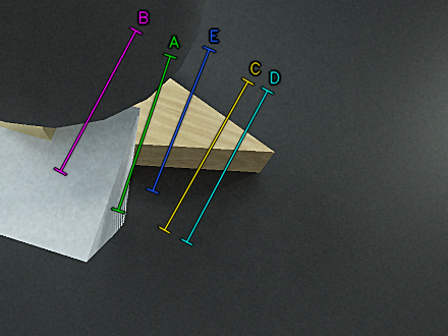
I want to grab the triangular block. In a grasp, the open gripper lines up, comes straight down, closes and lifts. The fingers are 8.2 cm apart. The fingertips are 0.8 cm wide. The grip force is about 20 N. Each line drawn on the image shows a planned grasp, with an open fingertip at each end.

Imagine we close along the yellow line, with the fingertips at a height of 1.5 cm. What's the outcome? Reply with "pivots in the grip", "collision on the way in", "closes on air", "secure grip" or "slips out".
secure grip
